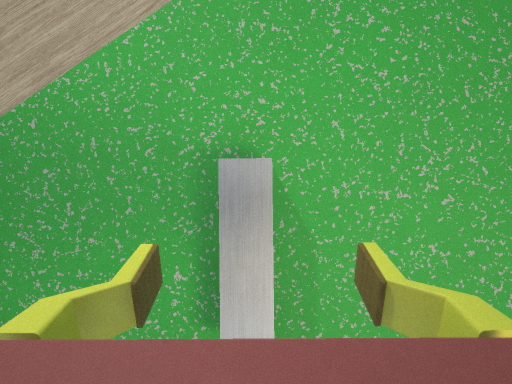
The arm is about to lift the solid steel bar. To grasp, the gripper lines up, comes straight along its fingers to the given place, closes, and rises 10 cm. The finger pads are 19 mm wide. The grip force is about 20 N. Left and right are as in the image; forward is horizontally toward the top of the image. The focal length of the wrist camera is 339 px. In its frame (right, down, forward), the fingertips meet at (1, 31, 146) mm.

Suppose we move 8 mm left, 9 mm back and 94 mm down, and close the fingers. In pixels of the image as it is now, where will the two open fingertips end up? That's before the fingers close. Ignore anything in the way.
(187, 249) and (305, 249)

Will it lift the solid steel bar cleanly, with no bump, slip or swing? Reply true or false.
true
